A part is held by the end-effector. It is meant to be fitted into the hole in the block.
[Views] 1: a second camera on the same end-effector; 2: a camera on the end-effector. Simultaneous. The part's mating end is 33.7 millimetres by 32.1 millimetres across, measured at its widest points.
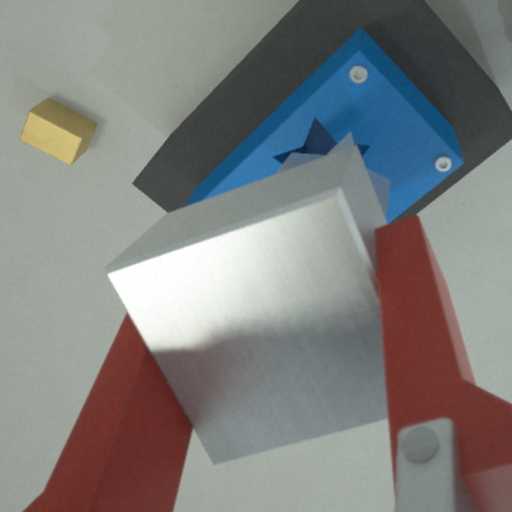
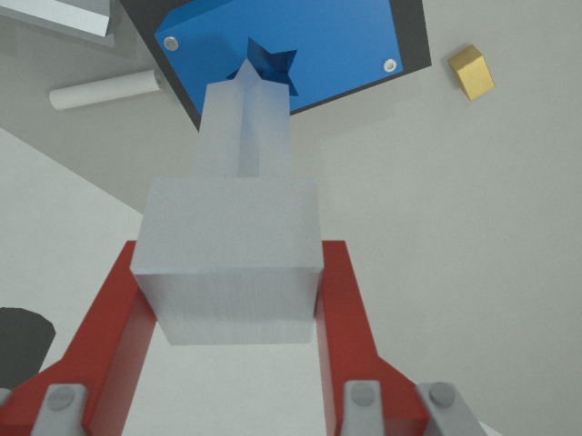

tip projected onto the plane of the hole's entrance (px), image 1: (340, 158)
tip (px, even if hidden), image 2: (248, 94)
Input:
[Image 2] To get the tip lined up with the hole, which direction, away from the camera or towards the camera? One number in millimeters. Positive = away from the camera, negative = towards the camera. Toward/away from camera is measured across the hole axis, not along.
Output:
-1
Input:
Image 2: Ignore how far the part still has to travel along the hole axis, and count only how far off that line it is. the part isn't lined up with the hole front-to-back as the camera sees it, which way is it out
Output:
back, away from the camera
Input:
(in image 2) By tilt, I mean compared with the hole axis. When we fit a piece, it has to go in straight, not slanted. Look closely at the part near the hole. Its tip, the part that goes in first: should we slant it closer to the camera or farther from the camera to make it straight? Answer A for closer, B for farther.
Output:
B
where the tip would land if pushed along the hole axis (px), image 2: (250, 76)
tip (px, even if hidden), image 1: (337, 181)
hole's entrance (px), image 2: (265, 75)
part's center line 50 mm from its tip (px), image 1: (314, 236)
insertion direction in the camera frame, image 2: [-0.03, -0.66, 0.75]
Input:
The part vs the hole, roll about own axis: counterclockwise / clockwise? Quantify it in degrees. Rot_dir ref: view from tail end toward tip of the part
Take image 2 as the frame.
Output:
clockwise, 21.9 deg
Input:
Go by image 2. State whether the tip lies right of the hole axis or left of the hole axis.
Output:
left
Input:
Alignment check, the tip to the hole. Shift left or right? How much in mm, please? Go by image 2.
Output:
right, 7 mm
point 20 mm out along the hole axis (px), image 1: (319, 190)
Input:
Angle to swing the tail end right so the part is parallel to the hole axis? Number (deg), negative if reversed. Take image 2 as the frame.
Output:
-1.3
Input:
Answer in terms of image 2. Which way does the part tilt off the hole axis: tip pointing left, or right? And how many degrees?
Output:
left, 1.3 deg
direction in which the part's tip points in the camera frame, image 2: [-0.03, -0.78, 0.62]
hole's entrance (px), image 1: (323, 165)
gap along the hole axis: 19 mm
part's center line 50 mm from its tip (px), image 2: (243, 178)
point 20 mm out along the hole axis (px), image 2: (264, 94)
